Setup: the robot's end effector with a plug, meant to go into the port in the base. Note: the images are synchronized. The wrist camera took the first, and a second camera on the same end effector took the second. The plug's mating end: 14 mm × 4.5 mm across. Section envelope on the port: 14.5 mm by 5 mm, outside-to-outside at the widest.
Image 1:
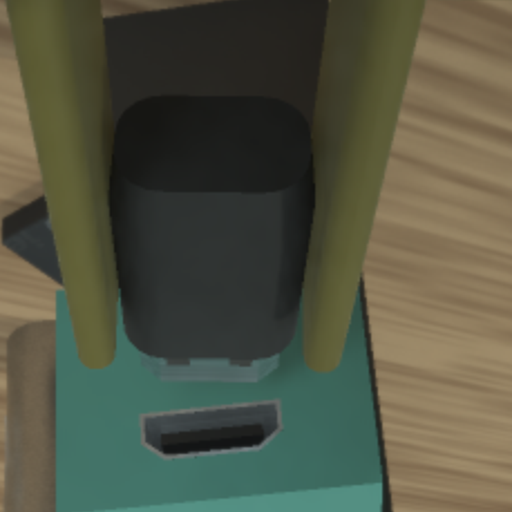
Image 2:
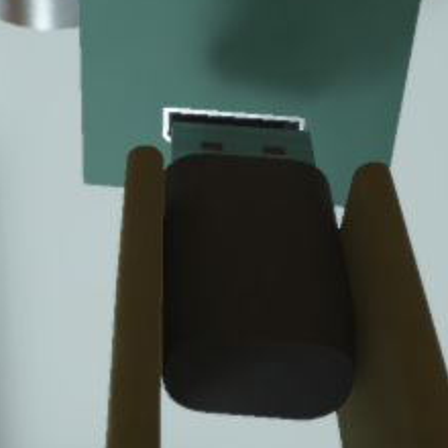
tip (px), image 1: (209, 363)
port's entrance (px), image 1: (211, 430)
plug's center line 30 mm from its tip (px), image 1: (212, 173)
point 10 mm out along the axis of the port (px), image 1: (199, 383)
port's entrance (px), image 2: (231, 135)
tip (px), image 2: (237, 143)
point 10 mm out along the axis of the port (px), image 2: (224, 183)
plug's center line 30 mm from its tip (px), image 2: (255, 348)
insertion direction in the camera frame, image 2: [0.20, -0.58, 0.79]
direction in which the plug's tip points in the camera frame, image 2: [0.07, -0.63, 0.77]
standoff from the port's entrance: 7.7 mm
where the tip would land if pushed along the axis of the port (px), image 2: (242, 107)
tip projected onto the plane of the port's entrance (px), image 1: (217, 400)

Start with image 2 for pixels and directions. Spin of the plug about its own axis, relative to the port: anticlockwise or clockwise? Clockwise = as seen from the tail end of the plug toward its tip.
clockwise

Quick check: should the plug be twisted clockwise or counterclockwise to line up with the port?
counterclockwise

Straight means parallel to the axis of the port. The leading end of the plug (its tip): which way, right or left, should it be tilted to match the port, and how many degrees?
Right, 7°

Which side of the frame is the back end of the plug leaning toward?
Right

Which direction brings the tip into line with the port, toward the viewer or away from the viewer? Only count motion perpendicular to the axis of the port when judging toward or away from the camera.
away

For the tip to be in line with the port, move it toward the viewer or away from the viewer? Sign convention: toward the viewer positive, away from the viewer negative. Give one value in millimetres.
-3.7

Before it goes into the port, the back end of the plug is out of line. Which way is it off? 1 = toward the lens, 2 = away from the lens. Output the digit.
2

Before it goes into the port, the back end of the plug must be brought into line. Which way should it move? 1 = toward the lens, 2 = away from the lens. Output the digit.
1

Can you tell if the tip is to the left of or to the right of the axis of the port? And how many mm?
right, 0.7 mm

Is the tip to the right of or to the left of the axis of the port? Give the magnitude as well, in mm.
right, 0.7 mm
